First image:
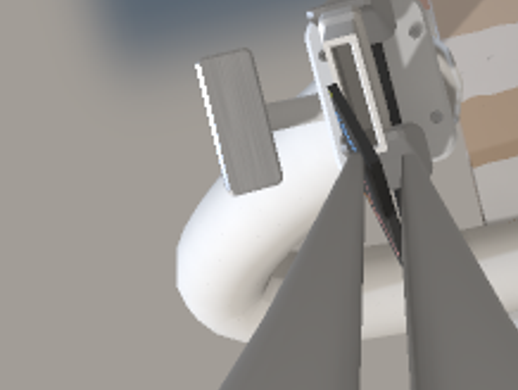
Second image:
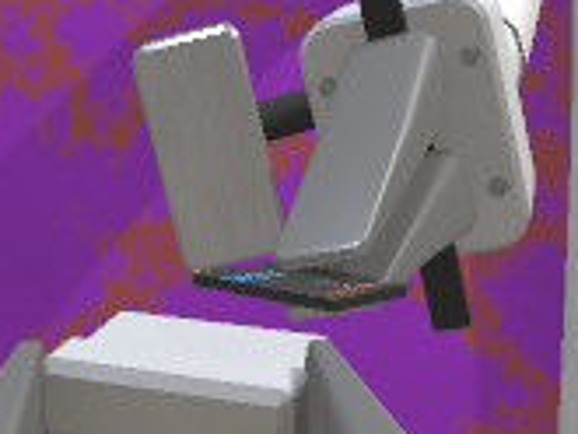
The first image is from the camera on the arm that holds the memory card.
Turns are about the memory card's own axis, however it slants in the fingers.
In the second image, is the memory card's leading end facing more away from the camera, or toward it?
Toward

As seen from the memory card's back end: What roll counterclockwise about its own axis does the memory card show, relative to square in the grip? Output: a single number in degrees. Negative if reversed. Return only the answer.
15

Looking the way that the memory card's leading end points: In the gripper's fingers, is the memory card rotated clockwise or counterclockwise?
Counterclockwise

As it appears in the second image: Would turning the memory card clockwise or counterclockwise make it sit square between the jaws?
Counterclockwise
